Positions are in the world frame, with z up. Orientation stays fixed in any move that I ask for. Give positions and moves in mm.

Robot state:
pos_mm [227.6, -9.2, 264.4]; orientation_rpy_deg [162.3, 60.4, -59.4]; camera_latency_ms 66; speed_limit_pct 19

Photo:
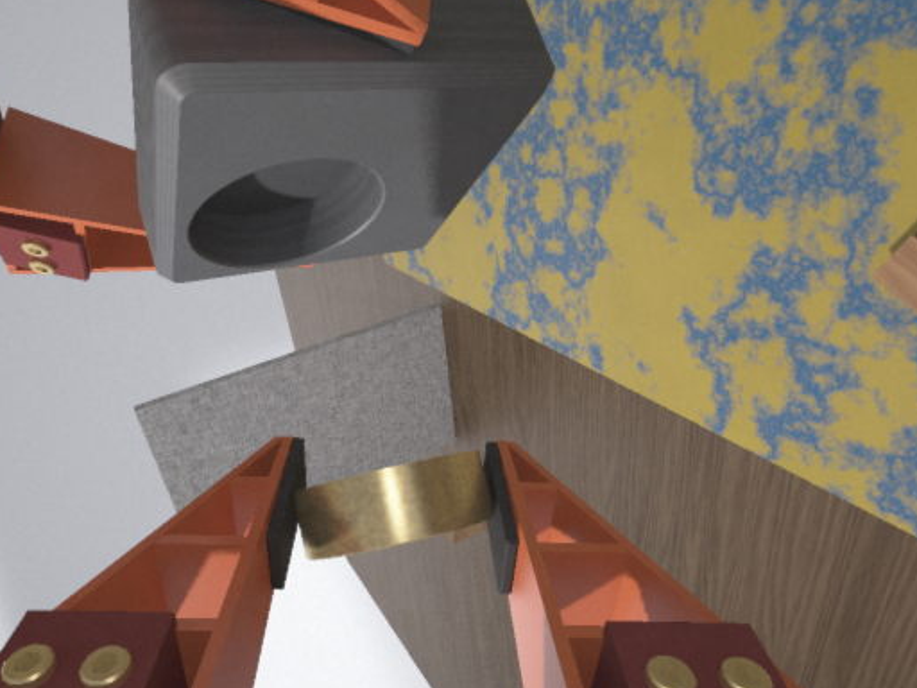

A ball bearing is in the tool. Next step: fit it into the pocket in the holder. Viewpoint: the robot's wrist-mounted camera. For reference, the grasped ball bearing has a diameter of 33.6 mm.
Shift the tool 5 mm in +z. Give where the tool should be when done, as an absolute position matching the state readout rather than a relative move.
[227.6, -9.2, 269.4]

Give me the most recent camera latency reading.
66 ms
